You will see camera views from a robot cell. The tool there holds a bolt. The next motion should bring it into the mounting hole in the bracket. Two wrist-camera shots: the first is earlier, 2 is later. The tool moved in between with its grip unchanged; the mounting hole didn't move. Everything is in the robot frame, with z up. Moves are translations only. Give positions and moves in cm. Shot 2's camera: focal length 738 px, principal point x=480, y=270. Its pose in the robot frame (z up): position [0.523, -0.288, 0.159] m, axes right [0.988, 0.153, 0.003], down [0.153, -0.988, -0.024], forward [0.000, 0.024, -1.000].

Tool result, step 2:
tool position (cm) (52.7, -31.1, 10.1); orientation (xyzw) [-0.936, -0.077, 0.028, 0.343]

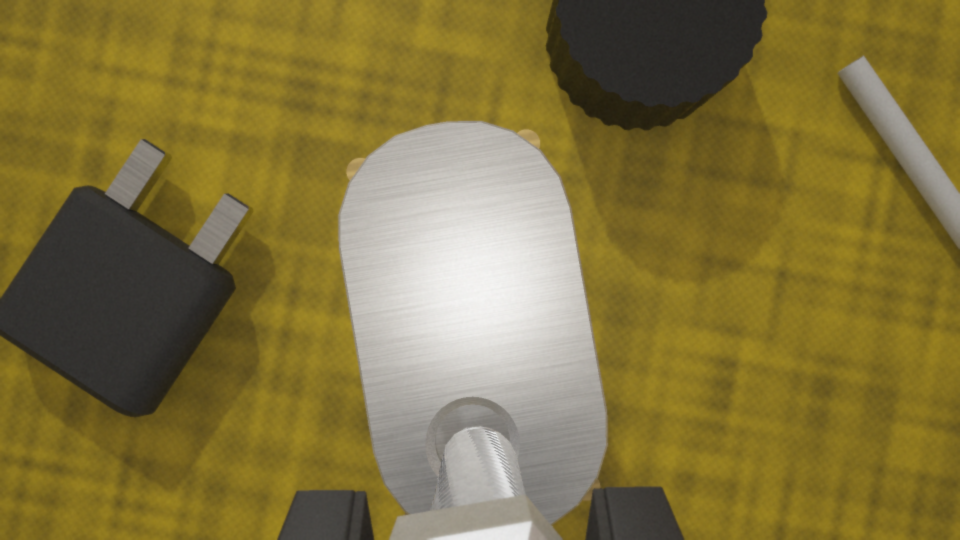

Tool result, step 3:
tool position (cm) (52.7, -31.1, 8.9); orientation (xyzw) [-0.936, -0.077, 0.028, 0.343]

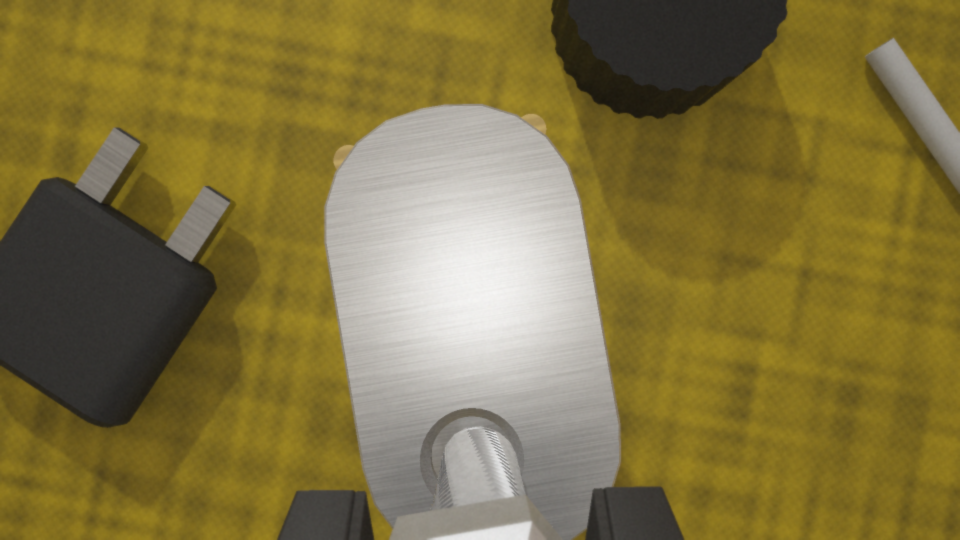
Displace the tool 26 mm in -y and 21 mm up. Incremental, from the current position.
(0.0, -2.6, 2.1)

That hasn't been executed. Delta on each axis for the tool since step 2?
(0.0, 0.0, -1.2)
